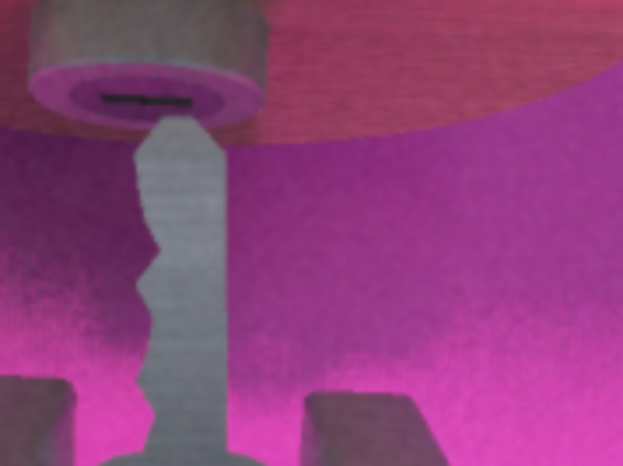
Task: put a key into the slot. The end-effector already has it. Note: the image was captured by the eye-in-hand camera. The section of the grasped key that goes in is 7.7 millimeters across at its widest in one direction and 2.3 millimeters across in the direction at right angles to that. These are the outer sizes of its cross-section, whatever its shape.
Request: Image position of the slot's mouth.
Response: (147,99)

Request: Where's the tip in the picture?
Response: (177,120)

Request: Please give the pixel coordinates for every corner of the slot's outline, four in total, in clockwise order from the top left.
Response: (100,92), (193,97), (192,106), (101,101)

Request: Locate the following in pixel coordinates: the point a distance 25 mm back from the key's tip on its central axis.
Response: (180,424)

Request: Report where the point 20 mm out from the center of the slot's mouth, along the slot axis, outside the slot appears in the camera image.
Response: (135,327)

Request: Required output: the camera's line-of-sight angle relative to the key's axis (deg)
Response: 75°

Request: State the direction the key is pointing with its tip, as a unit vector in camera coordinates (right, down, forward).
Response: [-0.01, -1.00, 0.05]

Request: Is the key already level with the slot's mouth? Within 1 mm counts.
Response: no

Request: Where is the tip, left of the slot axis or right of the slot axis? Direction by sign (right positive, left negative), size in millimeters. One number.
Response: 2.7

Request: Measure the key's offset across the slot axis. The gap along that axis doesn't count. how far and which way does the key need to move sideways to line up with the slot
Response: 2.7 mm left

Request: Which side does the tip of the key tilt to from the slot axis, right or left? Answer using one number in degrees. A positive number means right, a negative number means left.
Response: -3

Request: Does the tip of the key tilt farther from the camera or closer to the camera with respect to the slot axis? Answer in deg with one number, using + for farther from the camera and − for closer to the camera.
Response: -1

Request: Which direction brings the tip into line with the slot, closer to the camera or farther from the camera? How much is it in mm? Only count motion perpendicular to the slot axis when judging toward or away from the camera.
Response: farther, 6.5 mm

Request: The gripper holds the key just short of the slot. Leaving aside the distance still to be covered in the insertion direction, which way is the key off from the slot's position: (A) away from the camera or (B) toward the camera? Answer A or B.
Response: B

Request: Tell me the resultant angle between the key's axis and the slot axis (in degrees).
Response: 3°
